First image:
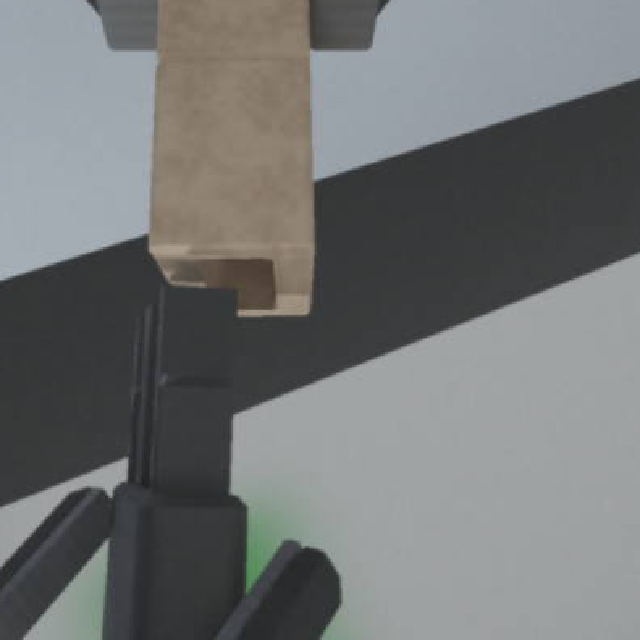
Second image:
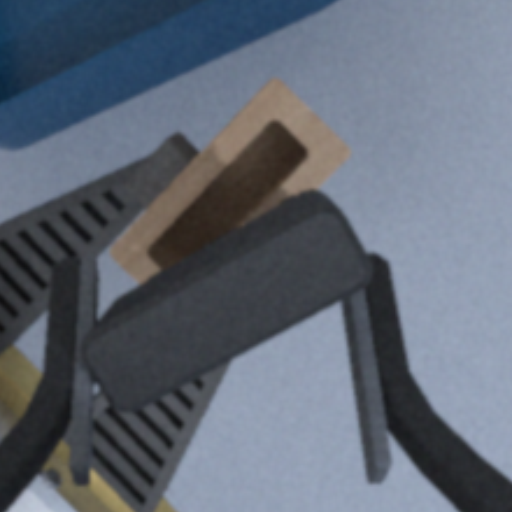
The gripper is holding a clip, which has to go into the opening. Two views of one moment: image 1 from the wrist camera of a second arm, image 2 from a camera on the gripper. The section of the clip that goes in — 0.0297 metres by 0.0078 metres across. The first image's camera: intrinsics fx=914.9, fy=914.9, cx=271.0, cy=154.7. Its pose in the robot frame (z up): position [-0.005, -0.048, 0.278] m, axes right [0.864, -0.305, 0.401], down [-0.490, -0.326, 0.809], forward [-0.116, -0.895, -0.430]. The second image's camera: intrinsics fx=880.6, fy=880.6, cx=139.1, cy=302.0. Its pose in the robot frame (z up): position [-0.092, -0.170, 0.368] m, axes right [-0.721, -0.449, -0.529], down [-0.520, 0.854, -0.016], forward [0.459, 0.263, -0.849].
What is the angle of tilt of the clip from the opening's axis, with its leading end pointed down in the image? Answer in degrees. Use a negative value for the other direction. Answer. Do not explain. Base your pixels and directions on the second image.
0.5
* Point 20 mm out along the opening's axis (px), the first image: (240, 459)
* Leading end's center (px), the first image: (182, 304)
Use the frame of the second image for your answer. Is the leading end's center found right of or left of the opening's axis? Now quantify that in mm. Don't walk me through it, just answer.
1 mm right
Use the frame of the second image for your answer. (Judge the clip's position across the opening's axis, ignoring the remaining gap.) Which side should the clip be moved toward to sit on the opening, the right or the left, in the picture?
left
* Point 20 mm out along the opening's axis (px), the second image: (212, 218)
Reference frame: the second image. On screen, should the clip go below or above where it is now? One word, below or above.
above
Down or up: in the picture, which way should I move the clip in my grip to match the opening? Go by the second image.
up
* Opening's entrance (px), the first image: (241, 287)
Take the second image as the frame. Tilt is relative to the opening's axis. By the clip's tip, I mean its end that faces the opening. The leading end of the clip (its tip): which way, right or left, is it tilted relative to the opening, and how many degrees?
Left, 3.0°
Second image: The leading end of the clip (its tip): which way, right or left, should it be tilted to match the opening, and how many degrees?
Right, 3.0°
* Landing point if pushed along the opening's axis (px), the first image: (183, 279)
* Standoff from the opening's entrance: 3 mm
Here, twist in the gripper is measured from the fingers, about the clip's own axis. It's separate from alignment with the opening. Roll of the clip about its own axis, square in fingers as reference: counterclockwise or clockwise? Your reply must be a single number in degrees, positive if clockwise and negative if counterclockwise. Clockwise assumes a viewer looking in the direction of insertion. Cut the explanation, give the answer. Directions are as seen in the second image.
-29.7
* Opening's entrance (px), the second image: (225, 204)
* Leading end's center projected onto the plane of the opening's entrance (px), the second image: (233, 254)
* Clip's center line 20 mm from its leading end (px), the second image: (228, 278)
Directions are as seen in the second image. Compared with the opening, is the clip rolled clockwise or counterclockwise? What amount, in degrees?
15.5 deg clockwise
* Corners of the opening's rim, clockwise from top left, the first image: (194, 258), (272, 257), (278, 310), (217, 310)
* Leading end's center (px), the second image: (232, 257)
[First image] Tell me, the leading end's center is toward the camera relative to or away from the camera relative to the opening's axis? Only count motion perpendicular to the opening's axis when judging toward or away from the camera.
Toward
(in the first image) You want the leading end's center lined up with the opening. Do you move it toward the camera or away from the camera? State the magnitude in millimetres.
4 mm away
